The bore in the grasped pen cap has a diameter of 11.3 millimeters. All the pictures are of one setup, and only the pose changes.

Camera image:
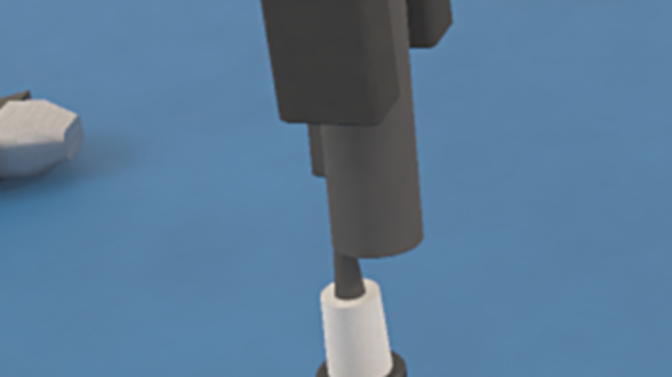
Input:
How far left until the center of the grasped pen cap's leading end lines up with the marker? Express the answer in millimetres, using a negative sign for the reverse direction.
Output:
5.1
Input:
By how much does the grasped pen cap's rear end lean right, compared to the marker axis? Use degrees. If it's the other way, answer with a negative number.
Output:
2

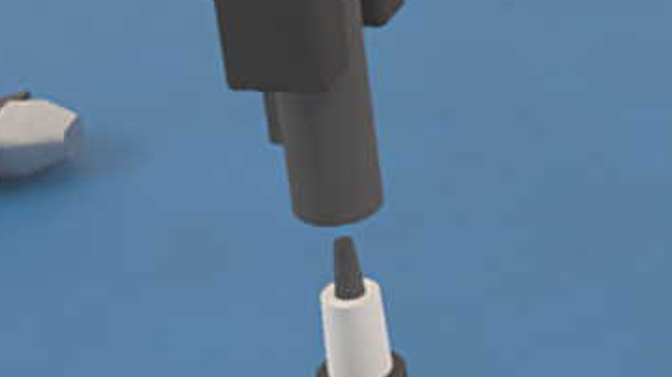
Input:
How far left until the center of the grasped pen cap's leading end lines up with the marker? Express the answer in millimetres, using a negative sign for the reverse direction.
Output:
0.0
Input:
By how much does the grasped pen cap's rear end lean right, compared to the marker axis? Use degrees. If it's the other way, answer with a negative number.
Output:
0

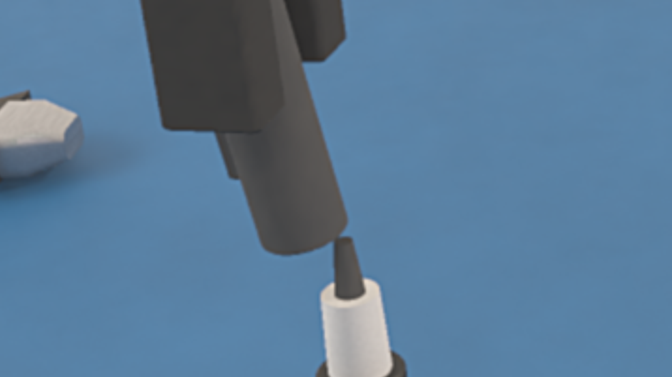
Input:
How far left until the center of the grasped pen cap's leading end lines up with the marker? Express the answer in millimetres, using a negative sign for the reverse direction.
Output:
-5.5
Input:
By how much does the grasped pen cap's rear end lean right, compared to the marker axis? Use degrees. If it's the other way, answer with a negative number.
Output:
-8

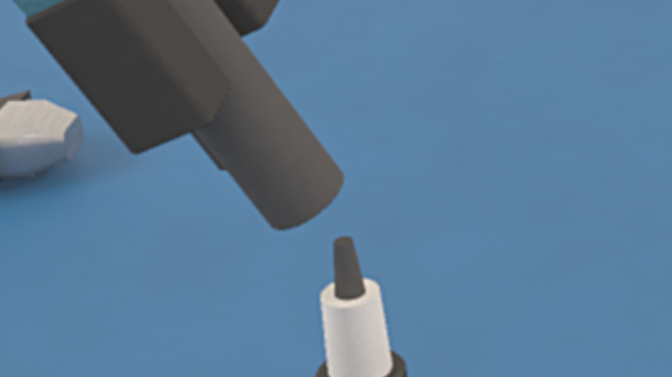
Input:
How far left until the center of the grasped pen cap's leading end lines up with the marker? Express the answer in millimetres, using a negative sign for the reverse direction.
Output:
-4.4
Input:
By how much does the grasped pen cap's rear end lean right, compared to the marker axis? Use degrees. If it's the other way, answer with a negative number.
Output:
-27

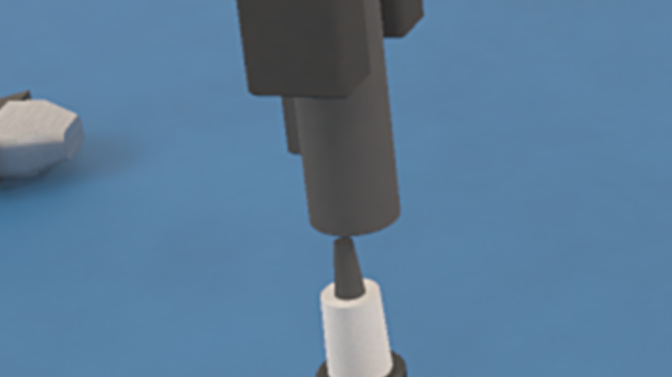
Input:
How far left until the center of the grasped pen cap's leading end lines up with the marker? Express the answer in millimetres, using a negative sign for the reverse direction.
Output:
2.3
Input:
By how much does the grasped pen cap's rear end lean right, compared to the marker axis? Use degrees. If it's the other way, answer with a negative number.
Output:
1

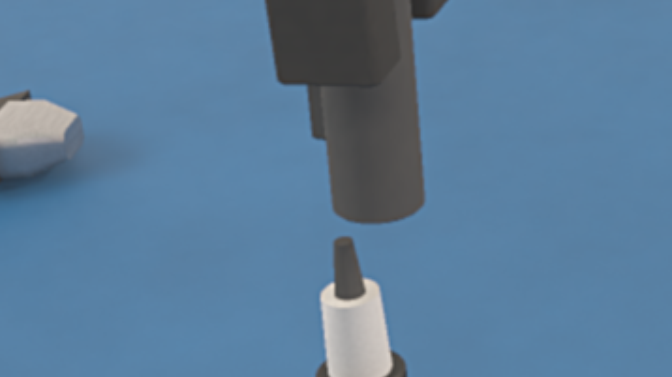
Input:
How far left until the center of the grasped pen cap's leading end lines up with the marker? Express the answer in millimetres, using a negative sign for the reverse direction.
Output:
5.9
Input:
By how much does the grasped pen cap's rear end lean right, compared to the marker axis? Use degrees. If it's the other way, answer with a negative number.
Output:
2
